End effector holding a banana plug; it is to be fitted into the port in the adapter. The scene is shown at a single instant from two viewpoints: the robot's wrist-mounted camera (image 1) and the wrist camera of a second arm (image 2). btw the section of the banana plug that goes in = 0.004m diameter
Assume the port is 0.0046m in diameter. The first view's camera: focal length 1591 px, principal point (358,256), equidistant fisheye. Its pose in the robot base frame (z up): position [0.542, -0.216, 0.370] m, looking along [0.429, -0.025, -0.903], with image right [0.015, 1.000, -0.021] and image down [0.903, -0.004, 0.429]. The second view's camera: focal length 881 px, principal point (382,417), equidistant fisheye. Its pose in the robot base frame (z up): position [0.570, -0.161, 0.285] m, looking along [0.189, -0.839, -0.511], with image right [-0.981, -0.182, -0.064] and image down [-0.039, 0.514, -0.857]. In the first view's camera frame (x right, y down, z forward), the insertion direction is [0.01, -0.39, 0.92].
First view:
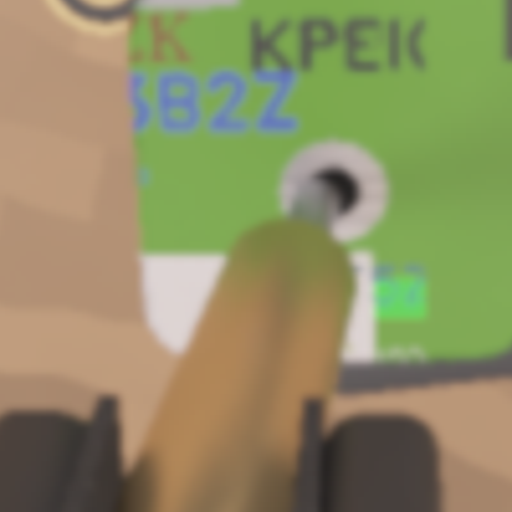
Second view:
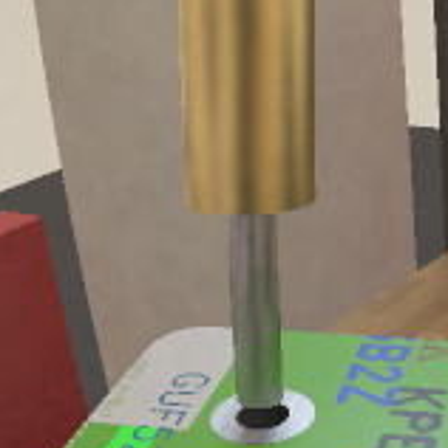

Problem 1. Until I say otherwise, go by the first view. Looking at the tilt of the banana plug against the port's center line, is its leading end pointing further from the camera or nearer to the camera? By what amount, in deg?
Further, 1 deg
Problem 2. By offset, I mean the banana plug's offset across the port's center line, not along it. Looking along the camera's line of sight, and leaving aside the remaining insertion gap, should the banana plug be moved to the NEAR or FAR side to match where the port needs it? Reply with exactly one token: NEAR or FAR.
NEAR
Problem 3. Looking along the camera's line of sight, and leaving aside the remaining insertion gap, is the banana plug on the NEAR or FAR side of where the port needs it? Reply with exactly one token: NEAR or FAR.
FAR
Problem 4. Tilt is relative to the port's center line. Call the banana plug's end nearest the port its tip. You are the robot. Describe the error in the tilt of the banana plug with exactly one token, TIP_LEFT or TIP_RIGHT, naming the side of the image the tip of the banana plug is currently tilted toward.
TIP_RIGHT
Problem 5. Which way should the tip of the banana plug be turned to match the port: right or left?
Left
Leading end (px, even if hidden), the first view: (317,200)
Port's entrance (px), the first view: (333,192)
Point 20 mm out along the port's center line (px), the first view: (326,290)
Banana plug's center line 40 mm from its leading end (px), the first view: (242,420)
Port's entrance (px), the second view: (262,415)
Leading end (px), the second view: (260,404)
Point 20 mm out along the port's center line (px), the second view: (239,188)
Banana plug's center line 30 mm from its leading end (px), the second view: (247,48)
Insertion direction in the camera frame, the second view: [0.03, 0.85, 0.53]
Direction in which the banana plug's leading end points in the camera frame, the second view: [-0.01, 0.89, 0.46]
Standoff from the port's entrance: 0.3 mm
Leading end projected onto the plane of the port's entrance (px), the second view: (260,406)
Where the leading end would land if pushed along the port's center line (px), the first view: (317,199)
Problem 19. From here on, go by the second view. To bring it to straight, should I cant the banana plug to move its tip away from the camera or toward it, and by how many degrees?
Tip away from the camera, 4°
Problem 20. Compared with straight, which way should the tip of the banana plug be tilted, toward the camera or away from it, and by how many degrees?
Away from the camera, 4°
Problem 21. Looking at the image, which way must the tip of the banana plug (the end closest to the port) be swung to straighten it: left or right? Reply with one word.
right
